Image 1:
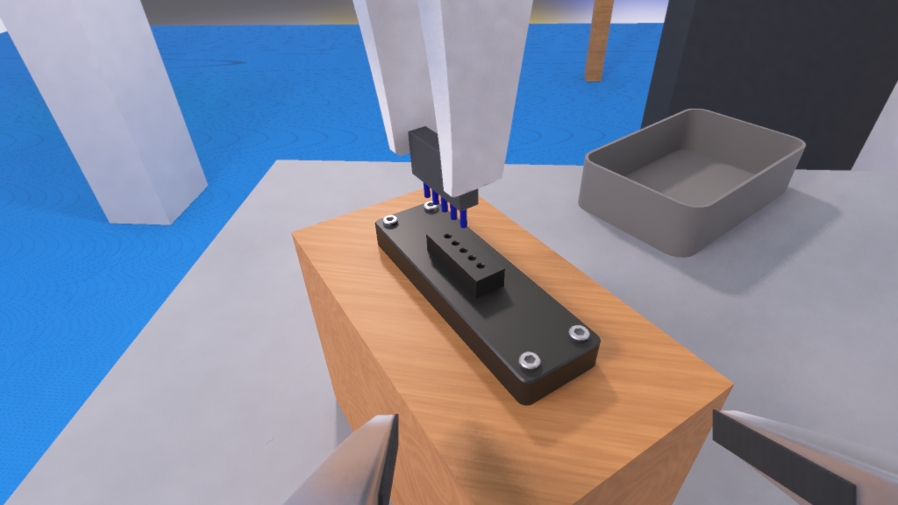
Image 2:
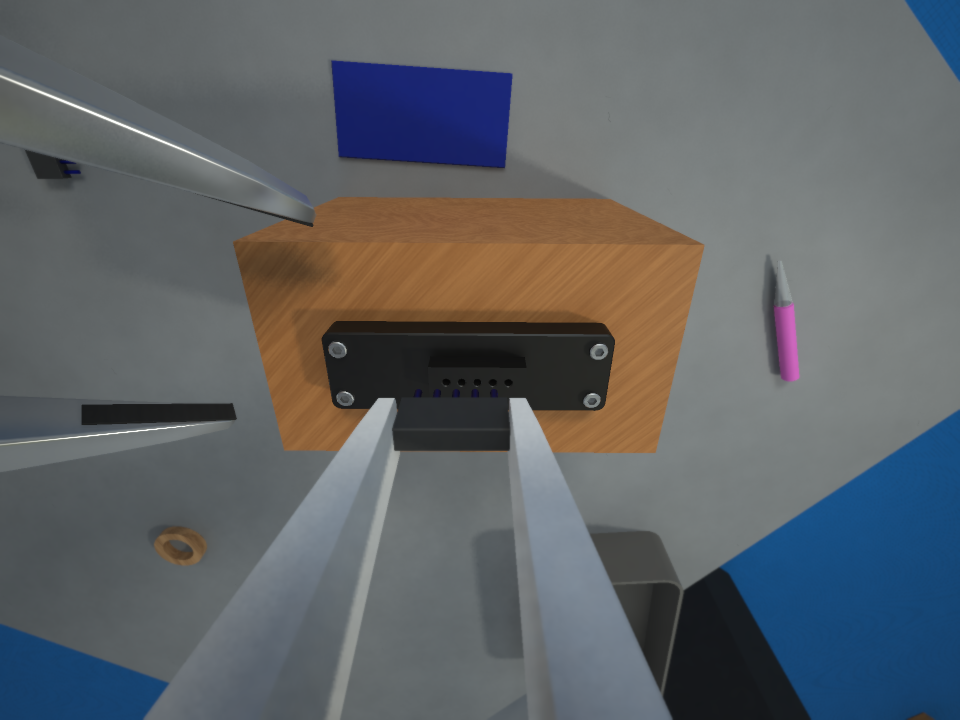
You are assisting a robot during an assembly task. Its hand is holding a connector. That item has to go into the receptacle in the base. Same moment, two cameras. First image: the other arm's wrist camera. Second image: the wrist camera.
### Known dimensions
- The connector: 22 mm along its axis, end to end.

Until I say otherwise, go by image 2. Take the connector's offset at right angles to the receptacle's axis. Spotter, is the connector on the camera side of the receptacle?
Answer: Yes
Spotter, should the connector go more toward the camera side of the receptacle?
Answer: No
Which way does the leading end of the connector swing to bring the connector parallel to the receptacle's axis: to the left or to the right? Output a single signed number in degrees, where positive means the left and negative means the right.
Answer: 0
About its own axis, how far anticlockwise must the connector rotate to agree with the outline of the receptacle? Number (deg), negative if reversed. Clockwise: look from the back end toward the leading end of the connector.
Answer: 0
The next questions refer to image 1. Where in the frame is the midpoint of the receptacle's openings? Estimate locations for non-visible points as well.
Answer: [463, 250]
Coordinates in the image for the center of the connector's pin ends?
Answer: [444, 210]
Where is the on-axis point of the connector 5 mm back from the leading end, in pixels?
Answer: [444, 196]
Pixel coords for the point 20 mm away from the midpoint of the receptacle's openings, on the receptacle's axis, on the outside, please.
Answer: [463, 200]
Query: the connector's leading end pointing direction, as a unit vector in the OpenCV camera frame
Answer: [0.04, 0.79, 0.61]
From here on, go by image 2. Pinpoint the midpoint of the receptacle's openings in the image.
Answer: [477, 382]
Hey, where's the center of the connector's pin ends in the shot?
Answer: [456, 392]
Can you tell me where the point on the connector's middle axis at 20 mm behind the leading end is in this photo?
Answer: [452, 436]
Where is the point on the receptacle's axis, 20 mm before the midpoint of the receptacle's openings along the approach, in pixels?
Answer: [476, 417]
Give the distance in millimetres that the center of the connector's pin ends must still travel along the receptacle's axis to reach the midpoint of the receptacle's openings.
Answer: 23 mm
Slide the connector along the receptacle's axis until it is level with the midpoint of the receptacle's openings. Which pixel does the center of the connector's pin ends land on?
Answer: [460, 354]
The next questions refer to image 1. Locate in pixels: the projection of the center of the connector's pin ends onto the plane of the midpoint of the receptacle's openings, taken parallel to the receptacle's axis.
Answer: [446, 269]
